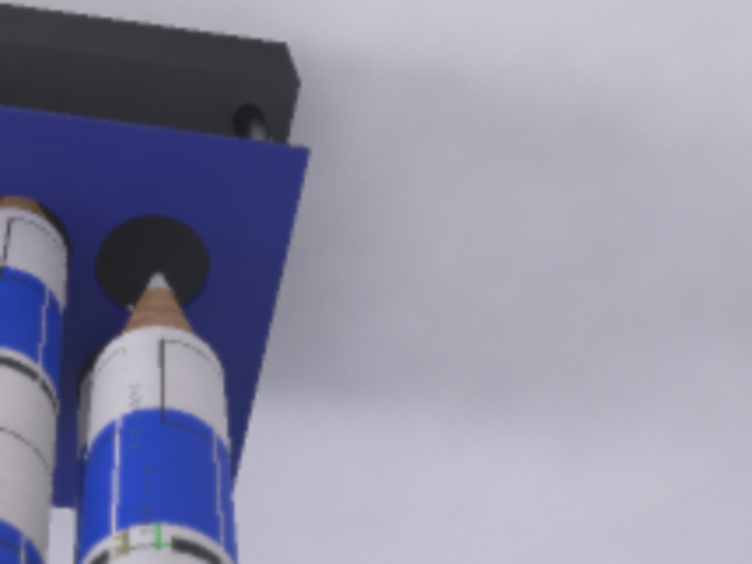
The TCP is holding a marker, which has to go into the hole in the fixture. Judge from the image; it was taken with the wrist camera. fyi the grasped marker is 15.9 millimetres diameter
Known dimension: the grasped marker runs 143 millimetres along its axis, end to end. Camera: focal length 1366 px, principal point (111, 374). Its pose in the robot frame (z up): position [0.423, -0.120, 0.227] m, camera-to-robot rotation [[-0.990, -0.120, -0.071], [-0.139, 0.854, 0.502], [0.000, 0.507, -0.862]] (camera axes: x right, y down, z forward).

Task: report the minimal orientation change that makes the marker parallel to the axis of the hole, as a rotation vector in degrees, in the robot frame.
[0, -2, 0]
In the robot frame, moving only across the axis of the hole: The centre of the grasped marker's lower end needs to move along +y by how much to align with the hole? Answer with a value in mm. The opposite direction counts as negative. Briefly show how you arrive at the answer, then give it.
Move right ≈ -0.7 mm, along [-0.98, -0.21, 0.00]
Move farther from the camera ≈ 2.6 mm, along [-0.21, 0.98, 0.00]
y: -0.7 × -0.21 + 2.6 × 0.98 = 2.7 mm
Final answer: 2.7
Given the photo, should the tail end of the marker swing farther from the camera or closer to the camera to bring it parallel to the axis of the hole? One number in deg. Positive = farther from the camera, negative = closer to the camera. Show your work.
If it were straight, the marker would be seen about 27° from end-on
It's seen about 26° from end-on
Its tail end leans 27 - 26 = 1° closer to the camera, so its leading end points farther from the camera
Final answer: 1
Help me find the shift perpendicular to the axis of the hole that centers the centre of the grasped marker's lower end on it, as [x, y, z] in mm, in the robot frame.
[0.1, 2.7, 0.0]
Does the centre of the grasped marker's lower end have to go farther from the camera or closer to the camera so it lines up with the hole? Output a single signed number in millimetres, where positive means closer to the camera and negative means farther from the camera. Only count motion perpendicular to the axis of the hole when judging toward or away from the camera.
-2.6
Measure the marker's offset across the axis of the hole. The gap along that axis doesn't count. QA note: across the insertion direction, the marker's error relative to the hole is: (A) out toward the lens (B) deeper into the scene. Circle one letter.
A
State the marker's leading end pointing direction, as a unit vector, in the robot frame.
[-0.03, 0.01, -1.00]
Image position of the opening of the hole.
(152, 267)
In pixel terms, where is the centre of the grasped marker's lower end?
(157, 279)
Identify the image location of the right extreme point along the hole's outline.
(210, 264)
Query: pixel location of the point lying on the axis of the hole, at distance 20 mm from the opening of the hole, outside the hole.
(156, 333)
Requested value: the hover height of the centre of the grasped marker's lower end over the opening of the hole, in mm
9.1 mm
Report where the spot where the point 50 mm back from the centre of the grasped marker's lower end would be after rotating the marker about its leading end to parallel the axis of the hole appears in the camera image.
(171, 486)
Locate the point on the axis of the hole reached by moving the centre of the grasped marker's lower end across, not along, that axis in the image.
(154, 296)
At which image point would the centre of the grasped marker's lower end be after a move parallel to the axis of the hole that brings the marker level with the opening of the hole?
(156, 251)
